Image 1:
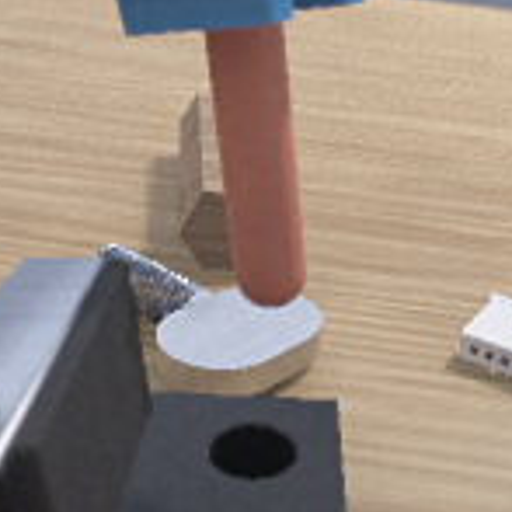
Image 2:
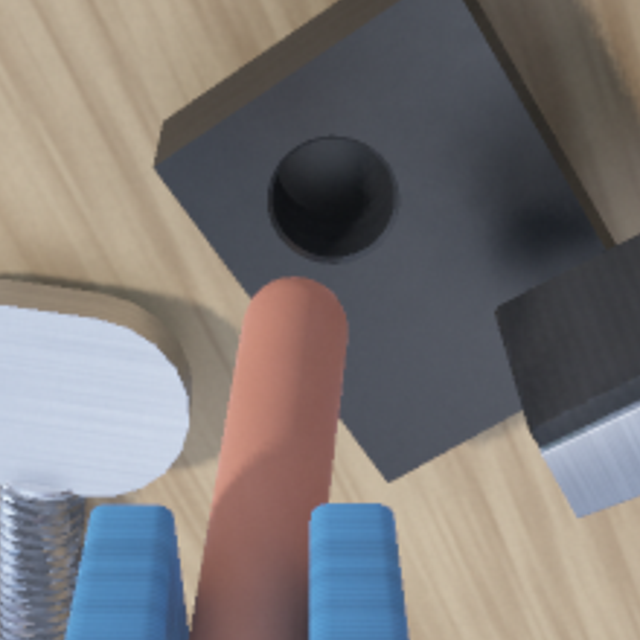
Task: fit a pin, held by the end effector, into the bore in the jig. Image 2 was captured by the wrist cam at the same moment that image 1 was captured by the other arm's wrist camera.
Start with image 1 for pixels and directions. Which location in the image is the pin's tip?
[274, 306]
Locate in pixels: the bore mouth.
[252, 449]
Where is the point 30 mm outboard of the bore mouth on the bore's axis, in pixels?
[261, 240]
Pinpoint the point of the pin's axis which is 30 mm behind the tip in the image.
[245, 44]
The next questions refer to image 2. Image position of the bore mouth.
[333, 201]
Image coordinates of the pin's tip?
[299, 297]
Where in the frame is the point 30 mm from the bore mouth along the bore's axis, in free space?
[332, 357]
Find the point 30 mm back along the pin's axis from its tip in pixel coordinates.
[261, 570]
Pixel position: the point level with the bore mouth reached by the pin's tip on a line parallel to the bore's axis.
[303, 197]
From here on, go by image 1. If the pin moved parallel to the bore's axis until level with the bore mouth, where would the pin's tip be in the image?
[267, 439]
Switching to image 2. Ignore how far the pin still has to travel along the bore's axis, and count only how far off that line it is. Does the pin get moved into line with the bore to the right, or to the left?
right
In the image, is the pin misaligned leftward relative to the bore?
Yes
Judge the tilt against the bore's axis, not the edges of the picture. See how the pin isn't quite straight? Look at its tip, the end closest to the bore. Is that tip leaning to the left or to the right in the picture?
Right
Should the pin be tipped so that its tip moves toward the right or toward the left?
Its tip should move toward the left.
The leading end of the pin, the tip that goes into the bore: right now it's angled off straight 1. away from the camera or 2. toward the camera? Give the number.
2
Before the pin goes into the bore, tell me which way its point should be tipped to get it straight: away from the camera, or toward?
Away
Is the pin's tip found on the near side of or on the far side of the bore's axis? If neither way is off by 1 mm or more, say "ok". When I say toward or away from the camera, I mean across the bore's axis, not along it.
ok
